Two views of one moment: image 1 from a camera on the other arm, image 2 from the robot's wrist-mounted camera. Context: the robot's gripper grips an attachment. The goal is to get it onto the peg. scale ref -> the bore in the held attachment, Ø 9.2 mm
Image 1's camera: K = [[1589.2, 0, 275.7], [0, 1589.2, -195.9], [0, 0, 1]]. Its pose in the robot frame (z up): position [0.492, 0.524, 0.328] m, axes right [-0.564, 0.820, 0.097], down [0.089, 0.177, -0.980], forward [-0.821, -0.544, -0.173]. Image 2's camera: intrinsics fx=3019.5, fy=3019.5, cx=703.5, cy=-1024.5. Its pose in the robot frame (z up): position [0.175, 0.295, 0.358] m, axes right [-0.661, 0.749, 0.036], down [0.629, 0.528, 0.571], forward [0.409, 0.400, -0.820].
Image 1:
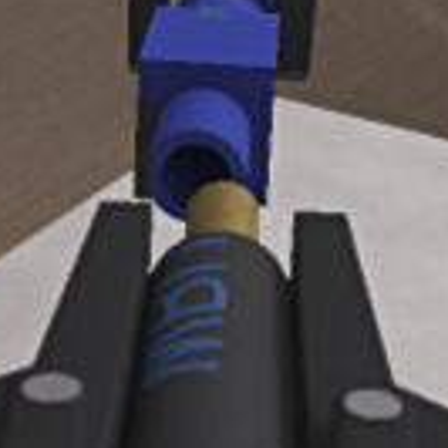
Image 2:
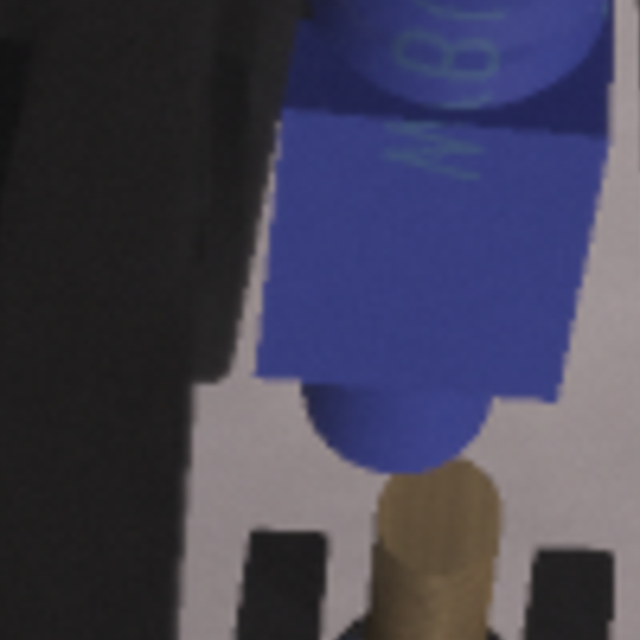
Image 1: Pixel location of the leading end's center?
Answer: (195, 177)
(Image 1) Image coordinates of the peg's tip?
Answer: (222, 217)
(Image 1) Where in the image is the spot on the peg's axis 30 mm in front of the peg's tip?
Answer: (227, 138)
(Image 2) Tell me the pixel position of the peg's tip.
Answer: (439, 513)
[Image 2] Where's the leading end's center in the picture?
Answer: (397, 384)
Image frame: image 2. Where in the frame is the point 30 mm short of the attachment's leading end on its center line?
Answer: (439, 108)
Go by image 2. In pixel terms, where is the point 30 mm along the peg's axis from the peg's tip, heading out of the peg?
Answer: (470, 242)
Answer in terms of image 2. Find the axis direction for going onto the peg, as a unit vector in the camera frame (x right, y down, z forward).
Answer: [-0.11, 0.85, 0.51]
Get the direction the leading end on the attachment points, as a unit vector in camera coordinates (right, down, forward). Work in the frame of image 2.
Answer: [-0.14, 0.83, 0.54]
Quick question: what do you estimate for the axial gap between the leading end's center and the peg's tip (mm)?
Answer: 14.1 mm
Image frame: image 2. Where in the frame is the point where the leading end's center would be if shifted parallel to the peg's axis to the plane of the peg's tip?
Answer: (385, 507)
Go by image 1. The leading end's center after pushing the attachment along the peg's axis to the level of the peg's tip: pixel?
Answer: (191, 217)
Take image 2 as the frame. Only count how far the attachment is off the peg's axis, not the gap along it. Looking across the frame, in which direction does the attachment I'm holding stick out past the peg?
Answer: To the left.
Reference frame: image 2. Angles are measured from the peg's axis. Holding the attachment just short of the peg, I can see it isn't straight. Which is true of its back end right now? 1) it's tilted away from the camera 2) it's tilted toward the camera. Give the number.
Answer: 2
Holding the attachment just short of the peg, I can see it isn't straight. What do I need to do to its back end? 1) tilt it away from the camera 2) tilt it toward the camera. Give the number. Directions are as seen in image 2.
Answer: 1
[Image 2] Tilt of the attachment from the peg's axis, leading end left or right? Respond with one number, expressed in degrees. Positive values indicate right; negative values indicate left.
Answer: -2
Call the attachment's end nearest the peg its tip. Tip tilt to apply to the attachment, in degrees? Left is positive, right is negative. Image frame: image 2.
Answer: -2°
